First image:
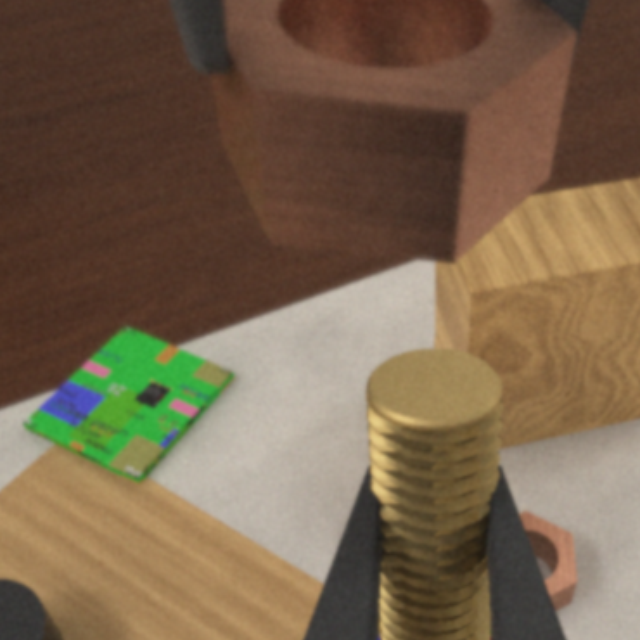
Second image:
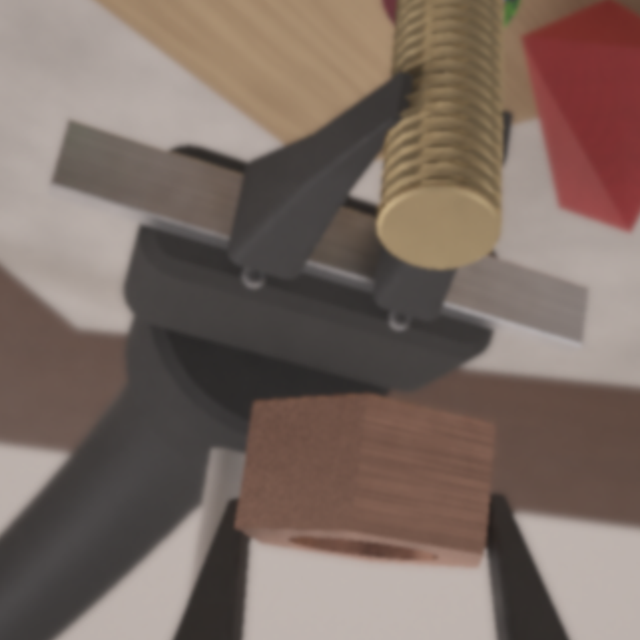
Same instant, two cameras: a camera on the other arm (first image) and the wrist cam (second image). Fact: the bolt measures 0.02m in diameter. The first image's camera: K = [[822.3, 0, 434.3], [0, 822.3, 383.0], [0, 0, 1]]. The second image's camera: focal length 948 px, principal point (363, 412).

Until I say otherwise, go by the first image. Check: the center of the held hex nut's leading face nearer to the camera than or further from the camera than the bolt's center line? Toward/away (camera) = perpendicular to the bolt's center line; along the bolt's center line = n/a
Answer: nearer
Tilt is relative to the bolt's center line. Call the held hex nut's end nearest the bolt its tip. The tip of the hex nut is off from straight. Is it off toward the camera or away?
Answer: away
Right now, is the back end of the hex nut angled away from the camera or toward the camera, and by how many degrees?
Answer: Toward the camera, 15 degrees
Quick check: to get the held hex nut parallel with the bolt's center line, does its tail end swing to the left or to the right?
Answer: left
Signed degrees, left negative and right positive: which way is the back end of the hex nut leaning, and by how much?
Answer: +3°
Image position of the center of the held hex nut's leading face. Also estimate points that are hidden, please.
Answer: (384, 162)
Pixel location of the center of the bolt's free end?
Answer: (434, 382)
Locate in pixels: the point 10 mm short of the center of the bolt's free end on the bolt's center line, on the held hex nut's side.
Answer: (434, 320)
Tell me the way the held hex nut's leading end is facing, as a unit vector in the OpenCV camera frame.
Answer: [-0.05, 0.65, 0.76]
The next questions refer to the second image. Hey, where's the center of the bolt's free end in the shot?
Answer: (439, 232)
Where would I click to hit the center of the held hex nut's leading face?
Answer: (377, 428)
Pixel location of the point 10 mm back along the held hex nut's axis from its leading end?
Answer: (369, 498)
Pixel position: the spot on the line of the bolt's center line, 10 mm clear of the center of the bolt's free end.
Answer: (436, 284)
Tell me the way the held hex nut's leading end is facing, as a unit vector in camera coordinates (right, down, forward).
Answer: [0.12, -0.96, 0.24]
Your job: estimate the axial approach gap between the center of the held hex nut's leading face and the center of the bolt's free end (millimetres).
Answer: 34
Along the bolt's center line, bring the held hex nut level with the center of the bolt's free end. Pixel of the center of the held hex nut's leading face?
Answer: (392, 242)
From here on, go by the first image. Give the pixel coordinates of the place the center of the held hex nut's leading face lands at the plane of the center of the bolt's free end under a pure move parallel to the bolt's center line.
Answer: (393, 404)
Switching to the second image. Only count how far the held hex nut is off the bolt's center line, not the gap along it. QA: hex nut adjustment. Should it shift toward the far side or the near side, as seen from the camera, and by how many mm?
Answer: Near side, 3 mm
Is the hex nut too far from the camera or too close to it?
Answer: Too far from the camera, by 3 mm.
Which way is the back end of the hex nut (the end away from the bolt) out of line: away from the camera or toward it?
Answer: Away from the camera
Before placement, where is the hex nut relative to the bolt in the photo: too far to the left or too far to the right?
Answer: It's too far to the left.
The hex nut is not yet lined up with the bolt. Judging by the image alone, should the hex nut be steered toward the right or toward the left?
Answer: Toward the right
